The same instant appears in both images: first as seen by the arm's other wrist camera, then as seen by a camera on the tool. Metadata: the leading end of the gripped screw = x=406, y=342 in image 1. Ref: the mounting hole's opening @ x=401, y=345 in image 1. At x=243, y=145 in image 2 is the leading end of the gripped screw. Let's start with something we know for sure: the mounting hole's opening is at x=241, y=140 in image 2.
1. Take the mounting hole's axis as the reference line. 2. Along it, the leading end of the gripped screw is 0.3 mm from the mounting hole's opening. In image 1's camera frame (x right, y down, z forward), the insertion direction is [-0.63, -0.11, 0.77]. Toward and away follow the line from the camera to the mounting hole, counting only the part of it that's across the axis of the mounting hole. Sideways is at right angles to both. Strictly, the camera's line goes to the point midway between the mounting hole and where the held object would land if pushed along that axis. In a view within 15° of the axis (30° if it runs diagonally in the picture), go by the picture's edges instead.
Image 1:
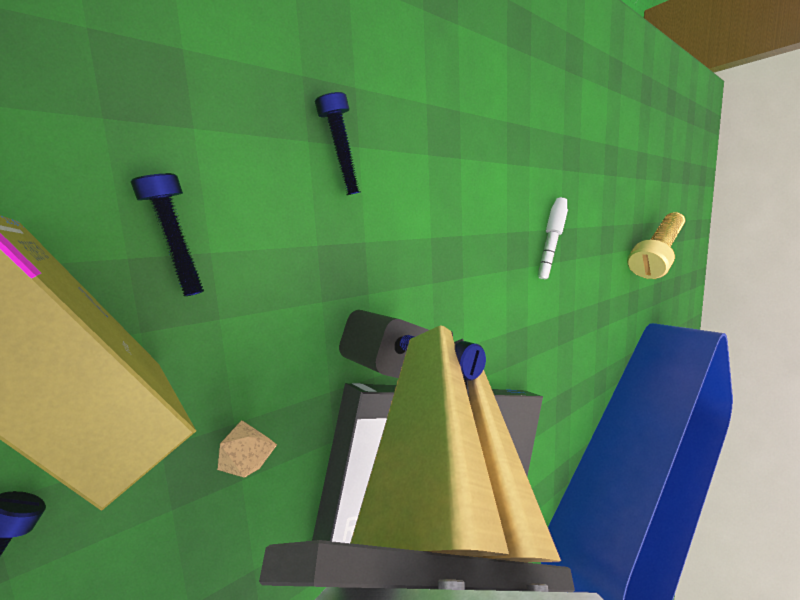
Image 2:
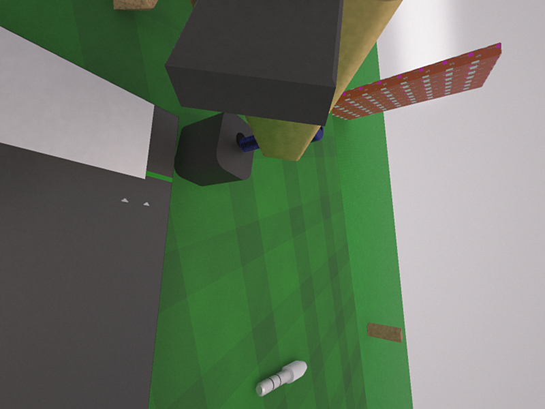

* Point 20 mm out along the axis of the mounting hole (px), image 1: x=439, y=357
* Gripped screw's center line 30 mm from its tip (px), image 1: x=465, y=359
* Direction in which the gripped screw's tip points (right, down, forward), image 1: [-0.60, -0.09, 0.79]
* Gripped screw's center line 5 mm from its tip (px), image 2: x=253, y=142
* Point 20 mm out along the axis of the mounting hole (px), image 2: x=281, y=129
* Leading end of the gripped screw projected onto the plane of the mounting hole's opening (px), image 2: x=243, y=145
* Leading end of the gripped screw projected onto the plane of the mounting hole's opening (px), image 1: x=405, y=342

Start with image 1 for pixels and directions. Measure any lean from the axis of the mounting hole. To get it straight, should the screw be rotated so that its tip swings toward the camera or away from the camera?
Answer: Toward the camera

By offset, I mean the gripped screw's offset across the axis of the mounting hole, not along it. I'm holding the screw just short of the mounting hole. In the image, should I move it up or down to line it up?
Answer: down

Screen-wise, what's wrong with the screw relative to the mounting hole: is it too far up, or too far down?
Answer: It's too far up on the screen.

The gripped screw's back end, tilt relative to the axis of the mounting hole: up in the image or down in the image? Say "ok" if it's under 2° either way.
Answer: ok

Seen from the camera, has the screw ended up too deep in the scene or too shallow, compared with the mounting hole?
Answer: Too deep

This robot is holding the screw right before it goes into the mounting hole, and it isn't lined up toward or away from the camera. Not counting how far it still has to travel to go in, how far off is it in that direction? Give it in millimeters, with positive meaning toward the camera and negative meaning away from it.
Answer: -2 mm
